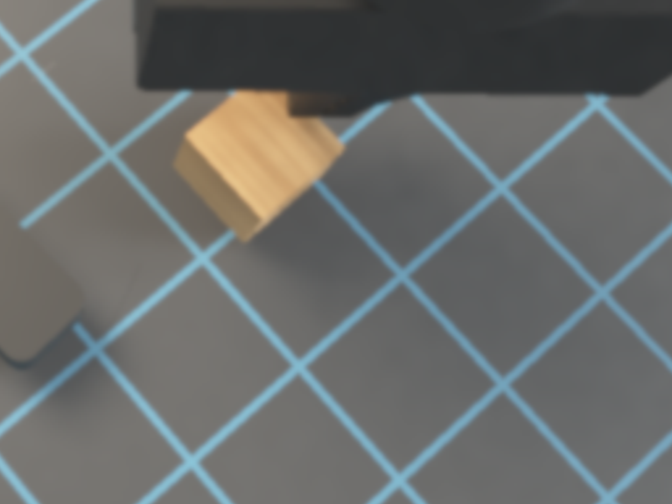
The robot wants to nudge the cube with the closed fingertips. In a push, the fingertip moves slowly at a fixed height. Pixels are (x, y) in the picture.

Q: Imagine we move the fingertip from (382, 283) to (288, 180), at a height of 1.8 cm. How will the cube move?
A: It slides along with almost no turn.
